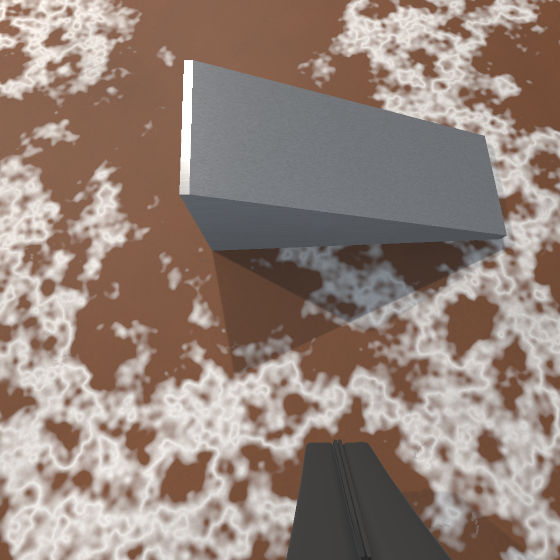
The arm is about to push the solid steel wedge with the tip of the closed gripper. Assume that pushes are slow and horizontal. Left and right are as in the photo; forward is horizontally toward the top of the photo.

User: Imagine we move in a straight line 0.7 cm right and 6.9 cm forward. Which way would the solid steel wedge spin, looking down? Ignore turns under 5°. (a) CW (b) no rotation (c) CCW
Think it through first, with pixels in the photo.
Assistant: The push goes from (336, 464) to (352, 177).
In the photo, it goes mostly up.
The center of mass is at (316, 175). Projected to the push's height, it's at (317, 166).
The push's line passes right of the center of mass.
Pushing up, right of the center of mass, turns it counterclockwise.
Answer: c
